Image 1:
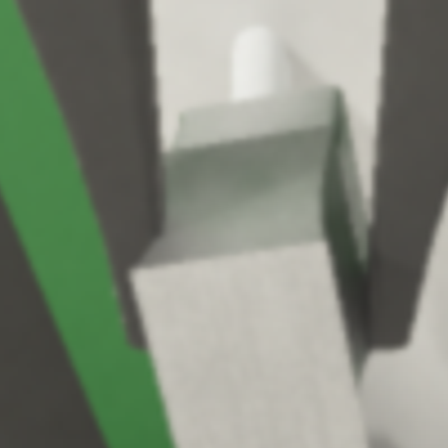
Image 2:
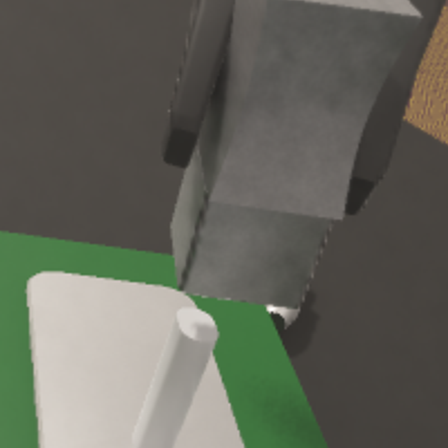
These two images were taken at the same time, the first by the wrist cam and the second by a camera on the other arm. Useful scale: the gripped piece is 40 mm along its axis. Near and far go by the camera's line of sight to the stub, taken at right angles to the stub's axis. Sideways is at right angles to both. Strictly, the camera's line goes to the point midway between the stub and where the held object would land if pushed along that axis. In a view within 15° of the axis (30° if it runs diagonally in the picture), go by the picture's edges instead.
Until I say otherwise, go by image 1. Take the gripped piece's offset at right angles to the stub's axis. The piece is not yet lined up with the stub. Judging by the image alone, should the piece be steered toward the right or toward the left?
Toward the left

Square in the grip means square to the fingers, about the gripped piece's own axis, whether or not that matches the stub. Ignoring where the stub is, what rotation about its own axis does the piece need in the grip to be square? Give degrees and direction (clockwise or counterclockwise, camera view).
11° clockwise

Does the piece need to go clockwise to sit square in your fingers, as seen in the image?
Yes

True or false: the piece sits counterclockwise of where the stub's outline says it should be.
False.

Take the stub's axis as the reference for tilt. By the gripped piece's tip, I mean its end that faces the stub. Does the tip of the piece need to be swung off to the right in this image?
No.

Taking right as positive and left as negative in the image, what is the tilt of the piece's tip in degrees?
3°
